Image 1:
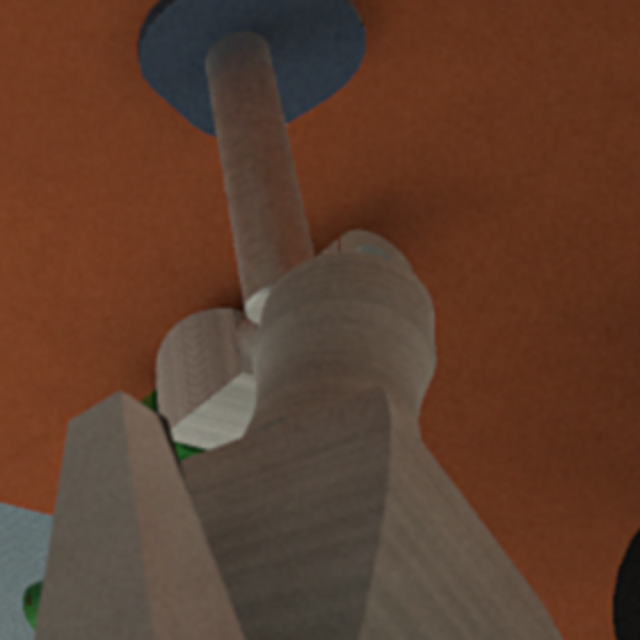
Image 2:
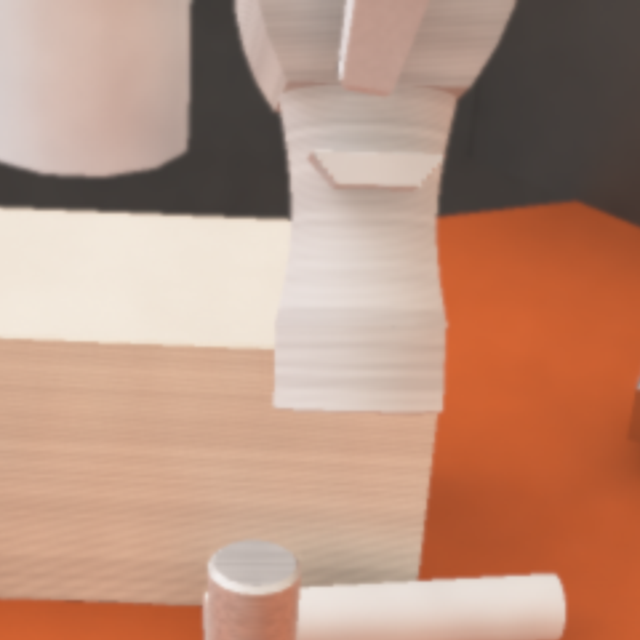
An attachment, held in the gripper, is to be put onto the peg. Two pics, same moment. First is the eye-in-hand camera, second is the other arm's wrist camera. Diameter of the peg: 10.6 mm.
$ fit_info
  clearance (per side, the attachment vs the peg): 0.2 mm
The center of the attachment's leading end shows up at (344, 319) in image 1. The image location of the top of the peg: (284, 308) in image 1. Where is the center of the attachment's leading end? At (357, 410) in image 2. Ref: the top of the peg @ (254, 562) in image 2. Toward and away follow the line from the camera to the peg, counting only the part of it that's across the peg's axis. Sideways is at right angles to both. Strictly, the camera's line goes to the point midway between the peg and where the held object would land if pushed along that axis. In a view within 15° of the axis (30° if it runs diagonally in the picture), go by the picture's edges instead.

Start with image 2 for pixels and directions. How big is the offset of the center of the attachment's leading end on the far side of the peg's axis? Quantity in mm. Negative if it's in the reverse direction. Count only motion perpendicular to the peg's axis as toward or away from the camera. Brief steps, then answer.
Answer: Image 2: leading end at (357, 410), peg at (254, 562)
Image 1: leading end at (344, 319), peg at (284, 308)
Let g be the gap along the axis, d the offset away from image 2's camera, and s the offset to the right in image 2
s ≈ 10.6 mm
In image 2 it looks 17.7 mm out along the axis: 0.83 g + 0.56 d - 0.02 s = 17.7
In image 1 it looks 2.9 mm out along the axis: 0.8 g - 0.56 d - 0.19 s = 2.9
Solving: g = 14.0 mm, d = 11.2 mm
Answer: 11.2

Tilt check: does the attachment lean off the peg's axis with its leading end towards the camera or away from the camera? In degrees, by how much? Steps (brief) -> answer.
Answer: If it were straight, the attachment would be seen about 62° from end-on
It's seen about 88° from end-on
Its rear end leans 88 - 62 = 26° away from the camera, so its leading end points towards the camera
Answer: Towards, 26°

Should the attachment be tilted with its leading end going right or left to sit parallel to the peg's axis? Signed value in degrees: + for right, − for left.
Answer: -2

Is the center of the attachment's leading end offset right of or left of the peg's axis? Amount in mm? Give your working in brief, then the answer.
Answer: Leading end at (357, 410), peg at (254, 562)
Gap along the axis ≈ 14.0 mm
Pushed straight on, it lands at (349, 515)
Its miss has a component of 91.1 px right
Scale that way ≈ 8.58 px/mm
Offset = 91.1 / 8.58 = 10.6 mm
Answer: Right, 10.6 mm

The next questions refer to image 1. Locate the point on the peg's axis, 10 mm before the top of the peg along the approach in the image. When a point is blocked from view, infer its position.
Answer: (294, 363)

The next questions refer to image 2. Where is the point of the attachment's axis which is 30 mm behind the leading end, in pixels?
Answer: (366, 135)

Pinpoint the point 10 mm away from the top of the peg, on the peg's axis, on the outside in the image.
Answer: (257, 486)

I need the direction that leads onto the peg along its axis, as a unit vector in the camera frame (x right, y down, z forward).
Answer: [-0.04, 0.80, 0.60]

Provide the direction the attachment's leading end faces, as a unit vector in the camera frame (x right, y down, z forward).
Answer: [-0.02, 0.98, 0.19]

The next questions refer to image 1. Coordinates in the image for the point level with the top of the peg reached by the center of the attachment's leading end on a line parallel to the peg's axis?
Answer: (325, 236)
